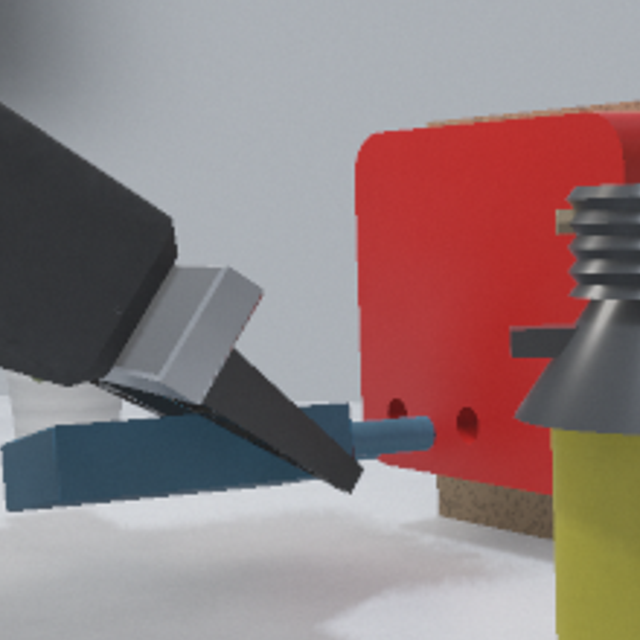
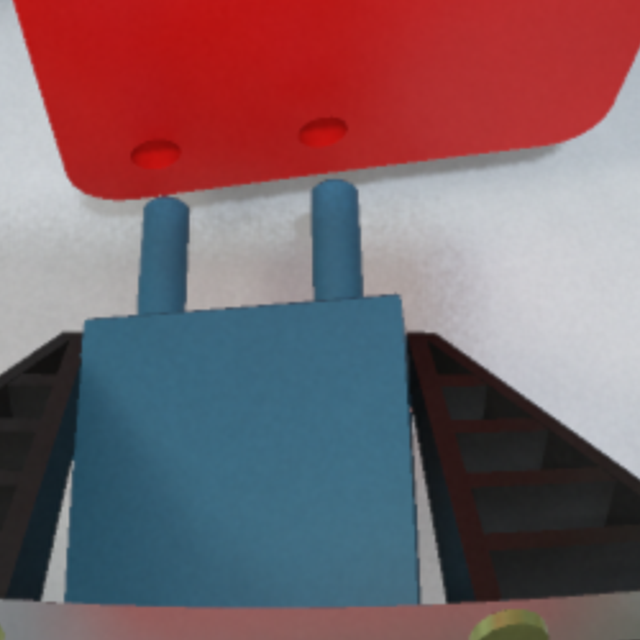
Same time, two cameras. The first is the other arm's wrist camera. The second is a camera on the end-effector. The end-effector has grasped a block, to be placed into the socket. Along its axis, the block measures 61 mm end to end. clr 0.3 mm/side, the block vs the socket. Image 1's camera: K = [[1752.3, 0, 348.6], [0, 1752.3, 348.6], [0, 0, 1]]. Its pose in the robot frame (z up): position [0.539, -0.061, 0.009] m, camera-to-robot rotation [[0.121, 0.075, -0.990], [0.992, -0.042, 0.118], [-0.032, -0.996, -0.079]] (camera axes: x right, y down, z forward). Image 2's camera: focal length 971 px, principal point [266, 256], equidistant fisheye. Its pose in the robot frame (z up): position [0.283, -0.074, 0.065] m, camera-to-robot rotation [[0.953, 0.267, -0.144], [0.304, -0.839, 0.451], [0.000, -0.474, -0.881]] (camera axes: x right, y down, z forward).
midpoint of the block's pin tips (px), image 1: [403, 437]
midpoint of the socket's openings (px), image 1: [431, 420]
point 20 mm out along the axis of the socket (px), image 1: [328, 432]
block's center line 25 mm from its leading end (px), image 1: [257, 450]
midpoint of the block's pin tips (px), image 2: [249, 197]
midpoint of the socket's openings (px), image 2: [239, 143]
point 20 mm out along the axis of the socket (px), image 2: [268, 301]
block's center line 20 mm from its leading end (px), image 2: [247, 363]
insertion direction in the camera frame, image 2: [-0.16, -0.87, 0.47]
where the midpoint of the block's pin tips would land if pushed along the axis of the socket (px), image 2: [241, 154]
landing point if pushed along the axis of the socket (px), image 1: [432, 434]
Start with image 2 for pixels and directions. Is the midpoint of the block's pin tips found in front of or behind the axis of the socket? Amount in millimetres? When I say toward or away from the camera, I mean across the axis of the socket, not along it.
2 mm behind
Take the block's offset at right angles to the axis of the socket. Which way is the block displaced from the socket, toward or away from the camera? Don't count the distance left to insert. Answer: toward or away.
away
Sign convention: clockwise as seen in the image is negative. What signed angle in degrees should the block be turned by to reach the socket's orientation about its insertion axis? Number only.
-11
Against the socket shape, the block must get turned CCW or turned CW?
CW
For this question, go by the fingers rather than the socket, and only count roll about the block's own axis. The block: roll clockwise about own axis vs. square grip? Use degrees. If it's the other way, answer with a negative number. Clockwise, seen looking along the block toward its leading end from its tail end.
-11
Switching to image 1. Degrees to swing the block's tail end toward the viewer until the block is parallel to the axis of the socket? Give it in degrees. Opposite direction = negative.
9
